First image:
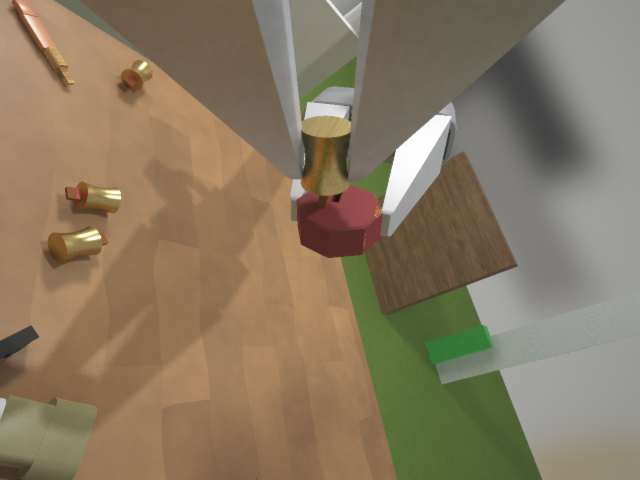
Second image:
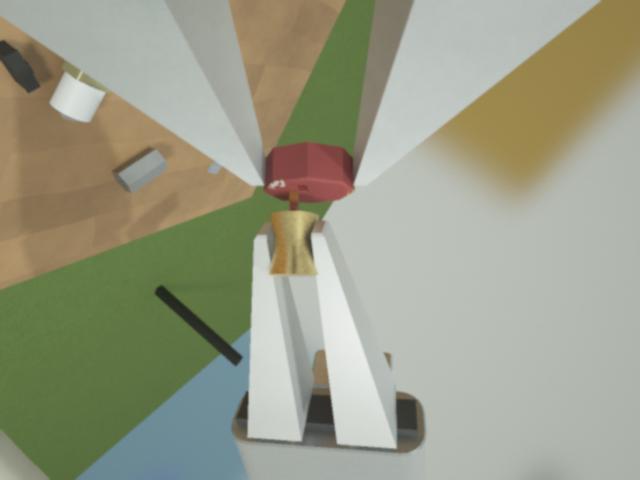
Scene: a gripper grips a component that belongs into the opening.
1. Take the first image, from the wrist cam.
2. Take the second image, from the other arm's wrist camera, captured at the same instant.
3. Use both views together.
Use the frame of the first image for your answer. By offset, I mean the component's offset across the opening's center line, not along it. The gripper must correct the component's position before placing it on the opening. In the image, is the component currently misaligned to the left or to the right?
To the left
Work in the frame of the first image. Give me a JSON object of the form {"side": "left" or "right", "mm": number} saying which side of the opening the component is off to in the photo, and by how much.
{"side": "left", "mm": 5}
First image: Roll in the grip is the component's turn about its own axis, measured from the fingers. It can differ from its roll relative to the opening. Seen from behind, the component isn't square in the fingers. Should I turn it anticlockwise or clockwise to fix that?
anticlockwise
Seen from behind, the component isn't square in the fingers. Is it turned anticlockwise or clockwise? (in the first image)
clockwise
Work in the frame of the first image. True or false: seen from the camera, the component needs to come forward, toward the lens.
False
